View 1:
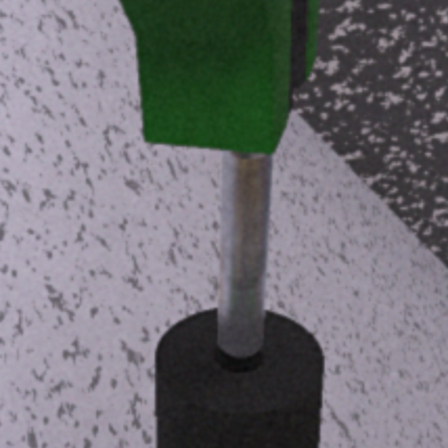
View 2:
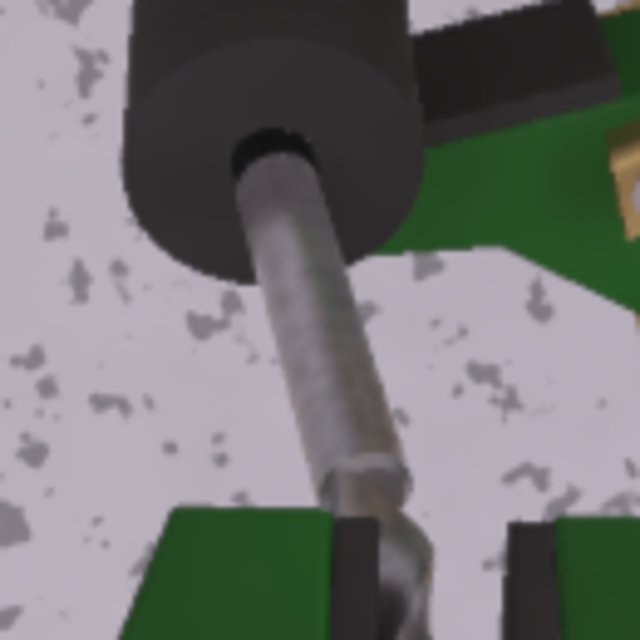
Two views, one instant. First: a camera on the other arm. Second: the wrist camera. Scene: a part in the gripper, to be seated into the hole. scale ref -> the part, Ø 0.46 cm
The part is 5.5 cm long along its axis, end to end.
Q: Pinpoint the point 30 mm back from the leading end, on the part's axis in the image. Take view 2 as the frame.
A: (390, 579)

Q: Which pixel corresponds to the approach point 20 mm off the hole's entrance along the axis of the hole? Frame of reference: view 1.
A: (243, 180)

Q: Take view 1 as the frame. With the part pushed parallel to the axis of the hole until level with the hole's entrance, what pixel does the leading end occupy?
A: (239, 356)

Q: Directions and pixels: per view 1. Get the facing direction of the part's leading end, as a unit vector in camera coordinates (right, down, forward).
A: [-0.01, 0.85, 0.52]

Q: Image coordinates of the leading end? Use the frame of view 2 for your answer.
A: (275, 183)

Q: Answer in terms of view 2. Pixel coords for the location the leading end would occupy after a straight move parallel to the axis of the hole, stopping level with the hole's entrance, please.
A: (275, 165)

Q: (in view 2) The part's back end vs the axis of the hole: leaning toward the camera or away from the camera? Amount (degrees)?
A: toward, 2.1 degrees

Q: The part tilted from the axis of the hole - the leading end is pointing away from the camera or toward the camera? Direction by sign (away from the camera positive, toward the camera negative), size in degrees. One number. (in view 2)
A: 2.1

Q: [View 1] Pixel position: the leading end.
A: (240, 342)

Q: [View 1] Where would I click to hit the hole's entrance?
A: (239, 355)

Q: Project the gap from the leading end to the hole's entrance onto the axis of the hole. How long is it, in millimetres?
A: 1.6 mm

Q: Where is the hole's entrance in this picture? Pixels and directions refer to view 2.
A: (273, 166)

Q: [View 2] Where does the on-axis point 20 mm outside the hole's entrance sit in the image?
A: (280, 422)

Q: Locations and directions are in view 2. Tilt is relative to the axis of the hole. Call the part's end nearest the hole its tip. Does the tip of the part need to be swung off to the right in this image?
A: Yes.

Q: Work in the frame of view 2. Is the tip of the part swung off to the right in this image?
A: No.

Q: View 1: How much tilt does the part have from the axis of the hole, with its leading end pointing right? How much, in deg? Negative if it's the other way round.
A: -0.7
